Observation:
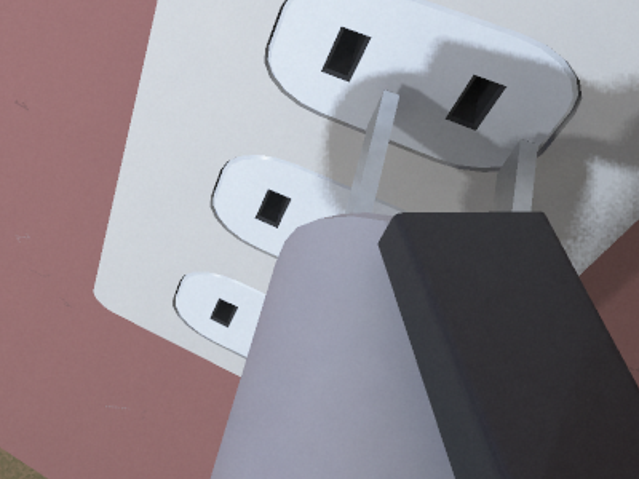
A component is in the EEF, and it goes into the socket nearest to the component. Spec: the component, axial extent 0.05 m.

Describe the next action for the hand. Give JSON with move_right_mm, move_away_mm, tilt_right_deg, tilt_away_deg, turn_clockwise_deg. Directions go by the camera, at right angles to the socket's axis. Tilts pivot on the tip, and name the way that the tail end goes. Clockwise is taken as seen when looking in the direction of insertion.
{"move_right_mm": -4.5, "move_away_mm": -4.4, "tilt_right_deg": 0, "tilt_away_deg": 0, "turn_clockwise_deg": 2}
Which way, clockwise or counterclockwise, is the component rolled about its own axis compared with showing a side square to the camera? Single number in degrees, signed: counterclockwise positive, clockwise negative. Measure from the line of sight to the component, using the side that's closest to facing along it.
-11
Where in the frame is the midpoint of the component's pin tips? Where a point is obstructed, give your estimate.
(449, 131)
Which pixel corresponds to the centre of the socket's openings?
(408, 78)
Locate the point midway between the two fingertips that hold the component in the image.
(403, 311)
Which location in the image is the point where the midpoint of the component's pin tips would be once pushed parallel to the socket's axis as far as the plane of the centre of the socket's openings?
(451, 118)
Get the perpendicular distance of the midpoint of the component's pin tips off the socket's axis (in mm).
6.3 mm
